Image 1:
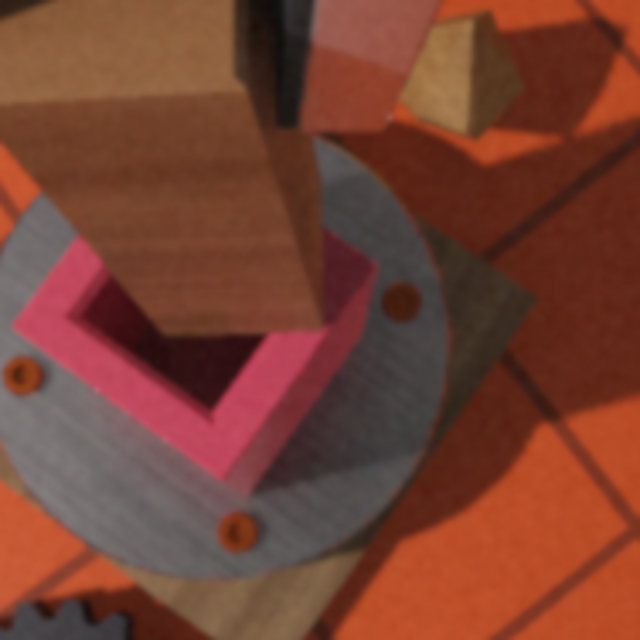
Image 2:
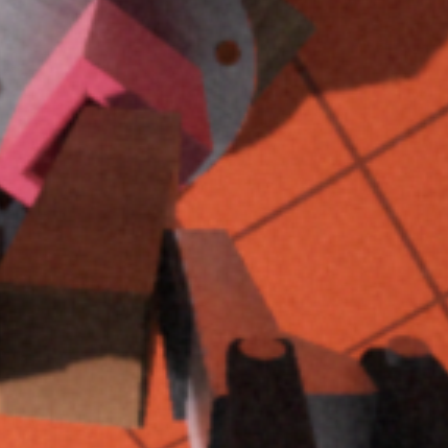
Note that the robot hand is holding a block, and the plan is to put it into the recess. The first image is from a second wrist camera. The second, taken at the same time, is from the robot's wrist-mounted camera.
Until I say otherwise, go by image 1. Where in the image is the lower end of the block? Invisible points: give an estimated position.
[245, 258]
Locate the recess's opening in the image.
[193, 295]
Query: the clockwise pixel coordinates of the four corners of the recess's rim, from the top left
[175, 182], [310, 275], [212, 411], [77, 315]
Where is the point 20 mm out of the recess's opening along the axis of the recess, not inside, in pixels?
[178, 263]
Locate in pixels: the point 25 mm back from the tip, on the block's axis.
[217, 199]
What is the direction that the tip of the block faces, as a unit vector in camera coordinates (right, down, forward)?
[0.13, 0.29, 0.95]
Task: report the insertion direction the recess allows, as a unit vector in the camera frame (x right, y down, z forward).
[0.06, 0.24, 0.97]
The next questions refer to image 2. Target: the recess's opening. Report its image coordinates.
[99, 165]
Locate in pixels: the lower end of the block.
[131, 154]
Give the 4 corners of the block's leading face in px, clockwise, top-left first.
[88, 109], [178, 114], [173, 199], [87, 193]
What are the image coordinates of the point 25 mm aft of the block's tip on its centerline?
[118, 199]
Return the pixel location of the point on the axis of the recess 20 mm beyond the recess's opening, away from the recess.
[93, 205]
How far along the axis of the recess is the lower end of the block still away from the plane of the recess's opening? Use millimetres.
3.6 mm
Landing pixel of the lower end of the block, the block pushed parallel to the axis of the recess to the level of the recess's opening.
[132, 148]
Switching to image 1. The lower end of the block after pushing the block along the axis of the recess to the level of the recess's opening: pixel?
[246, 264]
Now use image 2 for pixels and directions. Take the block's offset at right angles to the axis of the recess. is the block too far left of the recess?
no
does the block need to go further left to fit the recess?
yes
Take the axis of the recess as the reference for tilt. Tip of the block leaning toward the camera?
No
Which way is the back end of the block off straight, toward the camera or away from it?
Toward the camera, by 3°.
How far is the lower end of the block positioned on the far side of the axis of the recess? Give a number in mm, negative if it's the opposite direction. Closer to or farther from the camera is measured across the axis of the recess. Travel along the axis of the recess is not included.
-4.4
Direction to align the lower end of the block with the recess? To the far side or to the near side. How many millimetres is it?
4.4 mm to the far side
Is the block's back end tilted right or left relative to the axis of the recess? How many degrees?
4 degrees left
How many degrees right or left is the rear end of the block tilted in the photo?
4° left.
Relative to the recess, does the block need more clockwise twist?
Yes.
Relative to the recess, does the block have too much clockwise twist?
No.
